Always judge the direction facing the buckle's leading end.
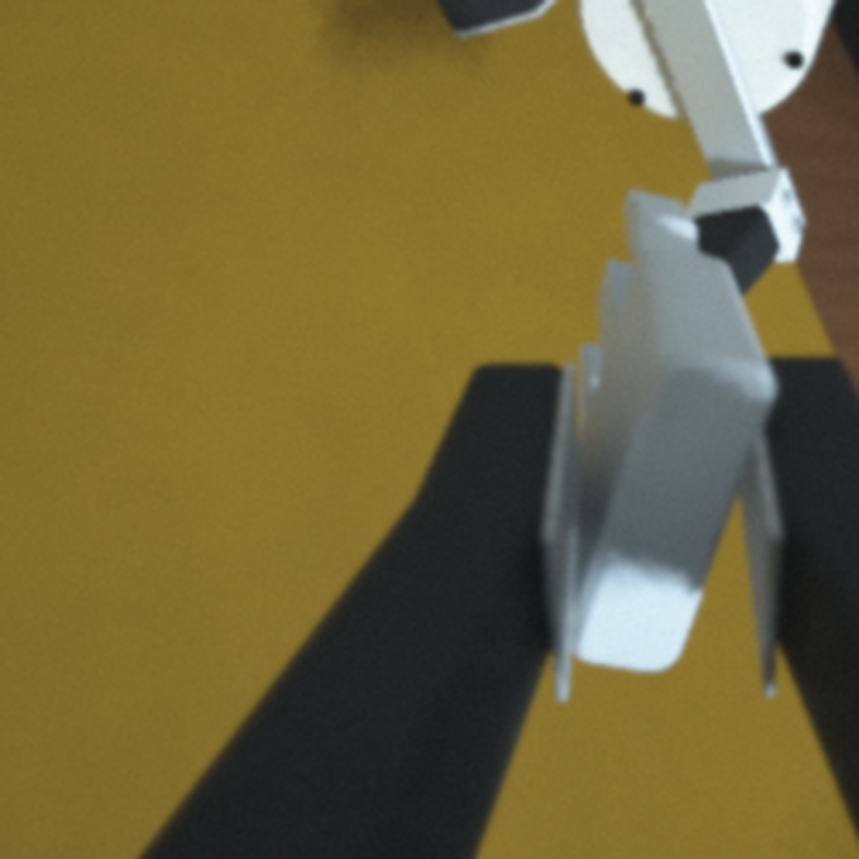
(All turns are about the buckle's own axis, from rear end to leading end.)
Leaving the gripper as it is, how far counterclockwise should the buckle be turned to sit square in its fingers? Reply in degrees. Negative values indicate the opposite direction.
-18
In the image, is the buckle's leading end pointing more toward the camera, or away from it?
away
